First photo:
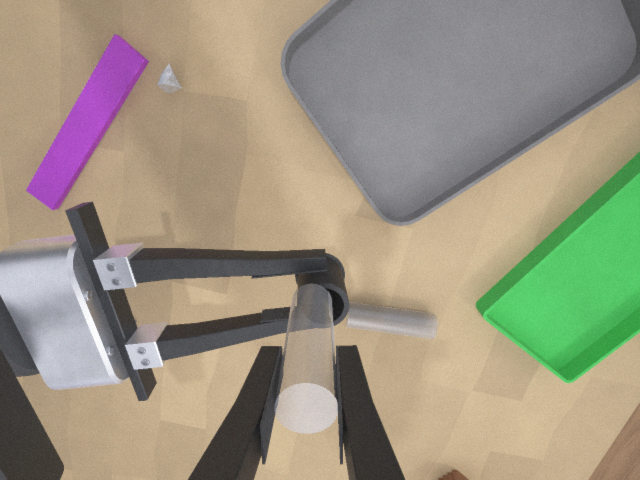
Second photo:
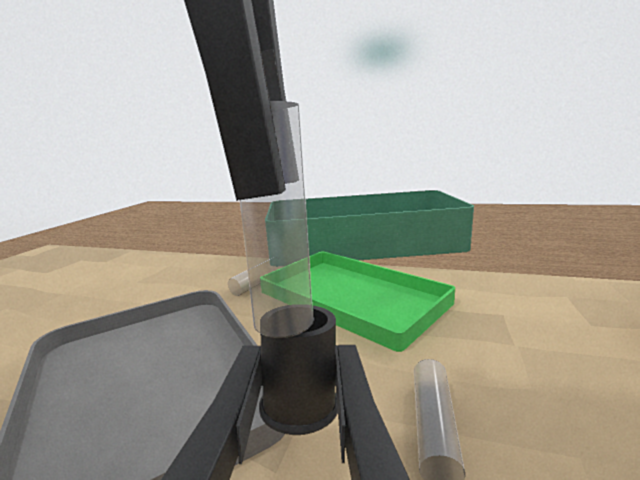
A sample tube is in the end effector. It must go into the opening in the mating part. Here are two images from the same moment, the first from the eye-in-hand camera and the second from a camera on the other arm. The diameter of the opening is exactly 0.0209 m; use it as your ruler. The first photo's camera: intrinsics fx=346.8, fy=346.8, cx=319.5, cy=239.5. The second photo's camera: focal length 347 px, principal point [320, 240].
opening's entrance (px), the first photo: [323, 306]
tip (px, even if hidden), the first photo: [311, 300]
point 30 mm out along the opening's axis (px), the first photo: [327, 345]
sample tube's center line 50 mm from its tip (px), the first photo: [308, 369]
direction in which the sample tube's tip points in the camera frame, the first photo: [0.00, -0.32, 0.95]
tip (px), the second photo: [283, 323]
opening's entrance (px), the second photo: [298, 319]
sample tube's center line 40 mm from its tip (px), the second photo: [273, 204]
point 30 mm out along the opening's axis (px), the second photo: [296, 234]
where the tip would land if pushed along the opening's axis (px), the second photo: [284, 325]
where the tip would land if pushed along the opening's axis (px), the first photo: [311, 300]

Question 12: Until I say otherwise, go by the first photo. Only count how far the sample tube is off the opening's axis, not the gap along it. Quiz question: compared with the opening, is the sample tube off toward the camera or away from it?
Toward it

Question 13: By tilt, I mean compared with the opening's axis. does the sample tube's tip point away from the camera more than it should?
yes

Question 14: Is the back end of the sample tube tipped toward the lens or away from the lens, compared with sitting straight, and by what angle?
Toward the lens, 3.0°

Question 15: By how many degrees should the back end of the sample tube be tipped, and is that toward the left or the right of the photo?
2.6°, toward the right.

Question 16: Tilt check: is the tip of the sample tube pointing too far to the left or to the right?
right

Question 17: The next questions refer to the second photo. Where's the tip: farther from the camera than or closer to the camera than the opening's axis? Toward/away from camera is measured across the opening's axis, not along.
closer
